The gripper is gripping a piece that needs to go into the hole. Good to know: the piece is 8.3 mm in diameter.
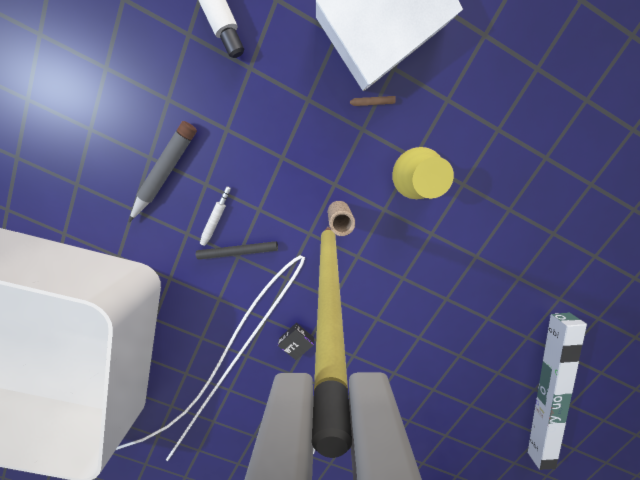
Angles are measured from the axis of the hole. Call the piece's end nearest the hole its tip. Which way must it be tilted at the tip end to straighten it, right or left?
left
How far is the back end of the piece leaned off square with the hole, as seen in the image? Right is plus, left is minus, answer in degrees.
-2°
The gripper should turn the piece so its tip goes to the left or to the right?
So the tip goes to the left.
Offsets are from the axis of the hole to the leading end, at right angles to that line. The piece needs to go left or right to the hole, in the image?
Right
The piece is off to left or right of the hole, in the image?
Left
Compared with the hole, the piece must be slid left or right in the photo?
Right
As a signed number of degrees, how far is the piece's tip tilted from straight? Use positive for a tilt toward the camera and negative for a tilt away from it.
+3°
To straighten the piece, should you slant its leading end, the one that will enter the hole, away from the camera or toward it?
away
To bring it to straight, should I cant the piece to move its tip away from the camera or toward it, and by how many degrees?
Tip away from the camera, 3°
